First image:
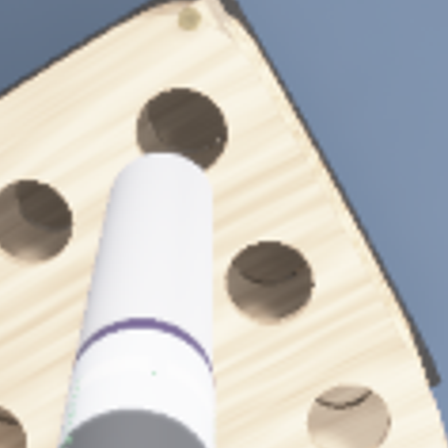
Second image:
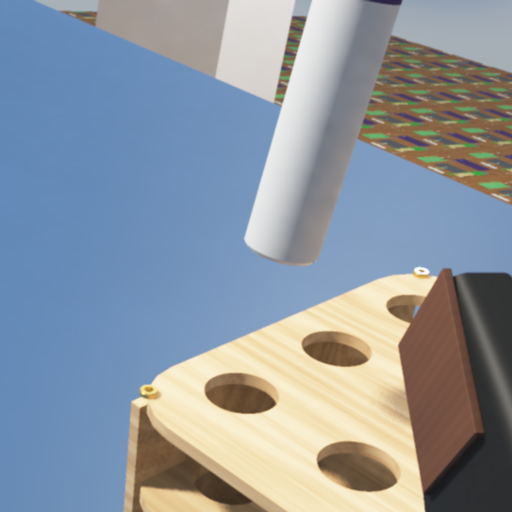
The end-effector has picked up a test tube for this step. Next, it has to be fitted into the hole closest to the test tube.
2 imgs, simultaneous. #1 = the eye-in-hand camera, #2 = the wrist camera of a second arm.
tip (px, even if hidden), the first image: (161, 198)
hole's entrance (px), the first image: (180, 133)
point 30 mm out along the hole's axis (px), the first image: (167, 164)
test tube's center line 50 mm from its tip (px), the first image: (144, 362)
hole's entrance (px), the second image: (241, 392)
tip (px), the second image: (280, 251)
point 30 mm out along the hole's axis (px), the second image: (257, 279)
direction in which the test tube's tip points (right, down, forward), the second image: [-0.19, 0.86, 0.47]
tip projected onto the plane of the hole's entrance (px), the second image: (259, 393)
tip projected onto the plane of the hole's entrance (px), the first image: (178, 155)

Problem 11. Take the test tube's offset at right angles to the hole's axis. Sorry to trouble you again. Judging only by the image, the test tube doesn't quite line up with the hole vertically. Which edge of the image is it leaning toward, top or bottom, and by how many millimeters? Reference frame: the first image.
Bottom, 4.2 mm

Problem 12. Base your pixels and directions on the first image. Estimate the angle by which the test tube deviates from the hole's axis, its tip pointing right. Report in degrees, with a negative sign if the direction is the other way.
-2.1

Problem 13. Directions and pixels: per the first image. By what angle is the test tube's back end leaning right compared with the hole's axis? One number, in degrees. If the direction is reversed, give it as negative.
2.1

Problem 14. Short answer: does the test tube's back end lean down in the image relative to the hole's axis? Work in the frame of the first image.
yes

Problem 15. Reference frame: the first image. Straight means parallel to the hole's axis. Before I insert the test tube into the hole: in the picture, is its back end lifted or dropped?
Dropped

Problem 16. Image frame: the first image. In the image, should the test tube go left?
No

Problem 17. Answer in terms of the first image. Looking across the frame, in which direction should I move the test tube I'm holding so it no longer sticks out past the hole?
To the right.

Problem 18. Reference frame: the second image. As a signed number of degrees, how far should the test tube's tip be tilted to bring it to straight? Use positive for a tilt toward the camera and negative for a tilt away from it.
-5.6°

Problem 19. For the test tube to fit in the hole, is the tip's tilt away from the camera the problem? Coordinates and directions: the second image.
No
